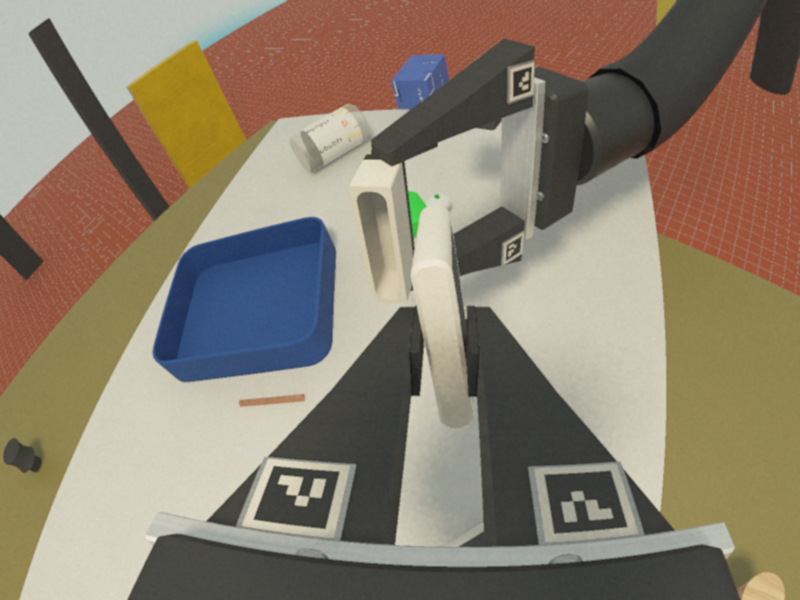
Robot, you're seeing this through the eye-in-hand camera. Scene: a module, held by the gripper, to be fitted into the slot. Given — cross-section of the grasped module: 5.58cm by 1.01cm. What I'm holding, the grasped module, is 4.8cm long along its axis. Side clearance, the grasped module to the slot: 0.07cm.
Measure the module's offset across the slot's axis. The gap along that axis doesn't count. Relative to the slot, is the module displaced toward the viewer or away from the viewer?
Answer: Toward the viewer
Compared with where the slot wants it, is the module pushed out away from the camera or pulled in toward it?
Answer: Pulled in
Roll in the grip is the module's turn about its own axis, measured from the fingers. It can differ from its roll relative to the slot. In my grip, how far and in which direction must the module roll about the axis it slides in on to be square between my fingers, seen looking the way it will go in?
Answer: 8.6° clockwise
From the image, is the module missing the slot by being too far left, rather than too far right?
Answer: No
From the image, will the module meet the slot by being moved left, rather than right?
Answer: Yes
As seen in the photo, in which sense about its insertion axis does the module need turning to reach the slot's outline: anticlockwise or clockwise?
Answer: clockwise
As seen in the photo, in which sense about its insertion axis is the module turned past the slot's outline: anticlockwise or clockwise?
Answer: anticlockwise
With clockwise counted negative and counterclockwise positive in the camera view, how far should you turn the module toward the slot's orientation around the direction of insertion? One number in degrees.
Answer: -8.0°
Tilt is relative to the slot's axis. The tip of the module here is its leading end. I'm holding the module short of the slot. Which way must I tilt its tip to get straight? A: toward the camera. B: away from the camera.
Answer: A
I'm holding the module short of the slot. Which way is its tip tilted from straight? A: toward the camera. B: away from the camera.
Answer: B
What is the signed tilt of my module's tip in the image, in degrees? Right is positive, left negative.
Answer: -2.5°
